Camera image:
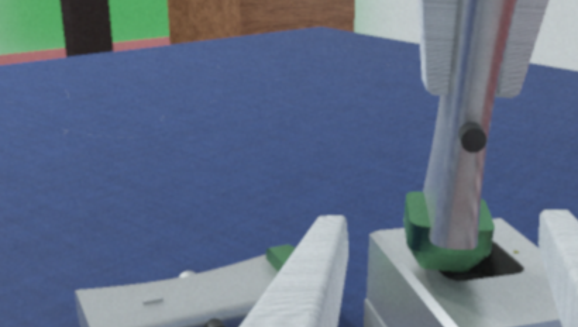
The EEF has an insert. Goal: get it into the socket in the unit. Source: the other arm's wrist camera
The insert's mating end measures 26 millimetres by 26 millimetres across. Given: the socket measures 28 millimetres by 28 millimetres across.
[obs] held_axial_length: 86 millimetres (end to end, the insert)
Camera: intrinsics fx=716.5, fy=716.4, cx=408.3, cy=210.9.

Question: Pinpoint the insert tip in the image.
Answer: (442, 258)

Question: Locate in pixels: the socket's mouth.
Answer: (471, 258)

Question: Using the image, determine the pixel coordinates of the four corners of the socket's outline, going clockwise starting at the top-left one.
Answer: (416, 245), (488, 237), (528, 271), (450, 282)

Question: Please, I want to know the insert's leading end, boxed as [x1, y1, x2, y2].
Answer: [415, 244, 470, 272]

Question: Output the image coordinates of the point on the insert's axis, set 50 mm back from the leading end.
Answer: (464, 108)

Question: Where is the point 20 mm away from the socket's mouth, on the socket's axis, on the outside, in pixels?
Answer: (476, 202)

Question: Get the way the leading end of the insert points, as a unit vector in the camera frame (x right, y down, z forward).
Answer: [-0.11, 0.91, 0.41]

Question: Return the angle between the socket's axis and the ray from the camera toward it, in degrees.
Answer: 64.6°

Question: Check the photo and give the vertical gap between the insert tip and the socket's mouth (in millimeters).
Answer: 3.6 mm

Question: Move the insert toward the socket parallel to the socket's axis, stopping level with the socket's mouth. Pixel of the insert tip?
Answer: (441, 268)

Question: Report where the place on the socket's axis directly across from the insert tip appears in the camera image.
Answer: (472, 248)

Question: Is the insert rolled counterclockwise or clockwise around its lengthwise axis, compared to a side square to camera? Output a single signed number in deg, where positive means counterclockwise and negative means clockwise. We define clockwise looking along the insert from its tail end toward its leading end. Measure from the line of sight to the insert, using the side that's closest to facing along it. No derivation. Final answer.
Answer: 9.8

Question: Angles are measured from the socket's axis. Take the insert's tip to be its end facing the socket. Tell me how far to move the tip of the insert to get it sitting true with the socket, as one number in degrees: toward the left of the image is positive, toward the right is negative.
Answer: -2.9°

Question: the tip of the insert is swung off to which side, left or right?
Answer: left

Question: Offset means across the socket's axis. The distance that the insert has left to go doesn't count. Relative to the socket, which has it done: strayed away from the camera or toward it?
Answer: toward

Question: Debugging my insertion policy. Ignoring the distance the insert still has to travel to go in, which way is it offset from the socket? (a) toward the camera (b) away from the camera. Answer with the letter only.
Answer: a

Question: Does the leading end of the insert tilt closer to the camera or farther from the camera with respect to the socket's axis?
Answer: Farther

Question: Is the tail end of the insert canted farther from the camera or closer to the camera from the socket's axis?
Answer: Closer

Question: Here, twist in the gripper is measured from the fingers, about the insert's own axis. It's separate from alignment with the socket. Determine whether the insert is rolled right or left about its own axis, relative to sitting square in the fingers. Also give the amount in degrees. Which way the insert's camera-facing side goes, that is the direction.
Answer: Left, 2.5°

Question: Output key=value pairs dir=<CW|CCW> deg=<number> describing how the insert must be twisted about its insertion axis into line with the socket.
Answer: dir=CCW deg=18.2

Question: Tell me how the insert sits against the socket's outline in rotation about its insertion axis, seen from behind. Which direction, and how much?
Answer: Clockwise, 18.2 degrees
